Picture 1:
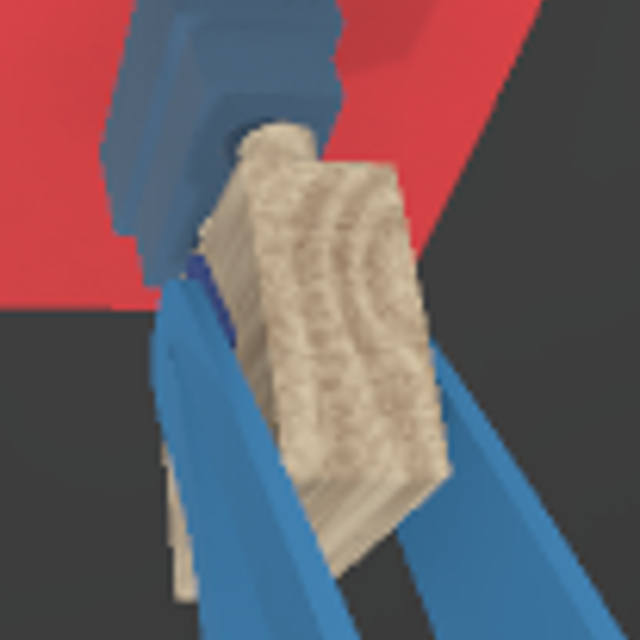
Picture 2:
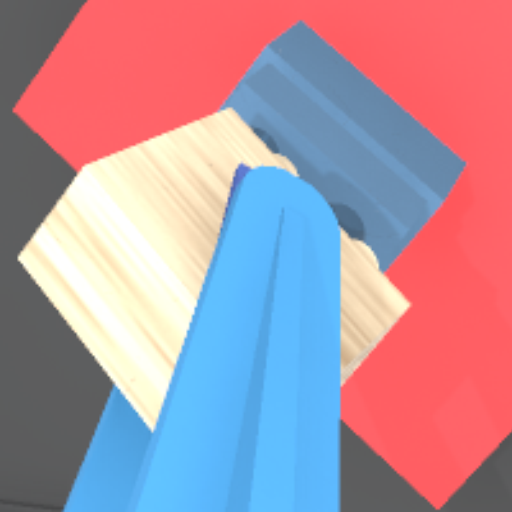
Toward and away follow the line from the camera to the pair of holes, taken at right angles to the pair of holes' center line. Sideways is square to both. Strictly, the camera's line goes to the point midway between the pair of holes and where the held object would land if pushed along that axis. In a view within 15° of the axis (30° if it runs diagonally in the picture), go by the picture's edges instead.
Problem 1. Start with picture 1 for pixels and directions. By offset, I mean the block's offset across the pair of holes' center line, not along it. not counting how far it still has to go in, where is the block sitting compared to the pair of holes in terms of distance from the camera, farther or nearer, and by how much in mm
nearer, 5 mm
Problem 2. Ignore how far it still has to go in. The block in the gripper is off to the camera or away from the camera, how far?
To the camera, 5 mm.
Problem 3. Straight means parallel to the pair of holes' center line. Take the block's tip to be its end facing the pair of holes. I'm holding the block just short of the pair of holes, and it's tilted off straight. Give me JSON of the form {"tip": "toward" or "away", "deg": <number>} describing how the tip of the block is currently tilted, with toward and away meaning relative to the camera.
{"tip": "toward", "deg": 9}
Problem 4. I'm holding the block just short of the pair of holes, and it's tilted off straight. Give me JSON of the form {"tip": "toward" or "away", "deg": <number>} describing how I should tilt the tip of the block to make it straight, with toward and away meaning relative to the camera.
{"tip": "away", "deg": 9}
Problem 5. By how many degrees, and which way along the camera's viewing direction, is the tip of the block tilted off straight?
9° toward the camera
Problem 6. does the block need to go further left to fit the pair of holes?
yes
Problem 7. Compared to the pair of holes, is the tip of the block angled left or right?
Right.
